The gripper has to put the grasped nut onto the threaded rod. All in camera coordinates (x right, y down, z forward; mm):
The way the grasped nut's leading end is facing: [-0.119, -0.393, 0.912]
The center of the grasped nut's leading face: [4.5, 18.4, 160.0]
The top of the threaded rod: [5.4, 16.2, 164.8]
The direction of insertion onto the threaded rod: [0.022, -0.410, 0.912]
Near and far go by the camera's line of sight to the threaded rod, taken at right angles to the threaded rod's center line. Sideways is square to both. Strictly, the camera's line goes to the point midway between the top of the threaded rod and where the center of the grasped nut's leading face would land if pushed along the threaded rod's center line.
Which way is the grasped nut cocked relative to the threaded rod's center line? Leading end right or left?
Left
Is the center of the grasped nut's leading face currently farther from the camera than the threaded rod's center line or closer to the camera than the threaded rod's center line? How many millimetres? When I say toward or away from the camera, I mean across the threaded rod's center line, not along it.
0.0 mm
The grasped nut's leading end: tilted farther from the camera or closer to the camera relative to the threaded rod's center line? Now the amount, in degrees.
Farther, 1 degree
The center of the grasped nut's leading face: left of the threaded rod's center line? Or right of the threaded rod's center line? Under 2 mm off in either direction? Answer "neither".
neither
